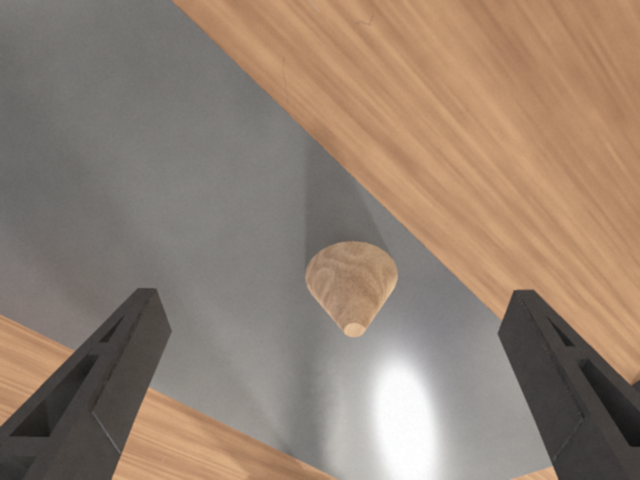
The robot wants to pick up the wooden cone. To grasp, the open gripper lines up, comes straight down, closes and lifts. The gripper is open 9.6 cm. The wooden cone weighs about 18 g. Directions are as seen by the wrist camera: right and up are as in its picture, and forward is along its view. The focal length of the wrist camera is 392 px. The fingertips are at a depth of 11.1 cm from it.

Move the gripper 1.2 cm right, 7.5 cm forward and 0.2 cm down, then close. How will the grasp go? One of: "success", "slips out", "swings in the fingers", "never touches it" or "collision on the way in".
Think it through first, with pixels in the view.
Open fingertips: [253, 285] and [456, 286]
Their height above the table: 2.3 cm
Way in: clear.
The fingers overlap it by 1.0 cm from their tips.
They meet a corner or a slope.
That's too steep for friction to hold.
Answer: slips out
